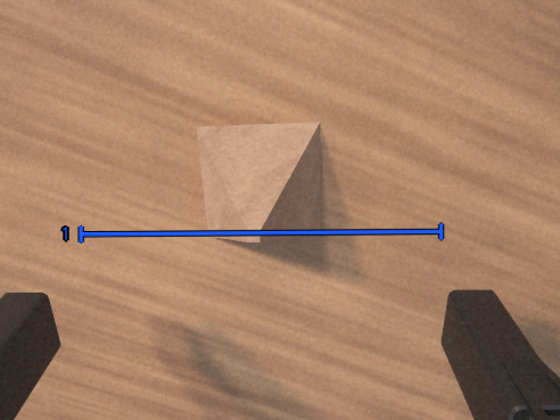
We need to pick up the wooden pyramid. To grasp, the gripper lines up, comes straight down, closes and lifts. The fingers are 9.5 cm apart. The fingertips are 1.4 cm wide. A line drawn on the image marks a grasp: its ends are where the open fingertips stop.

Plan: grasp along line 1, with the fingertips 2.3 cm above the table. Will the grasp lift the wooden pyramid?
Yes
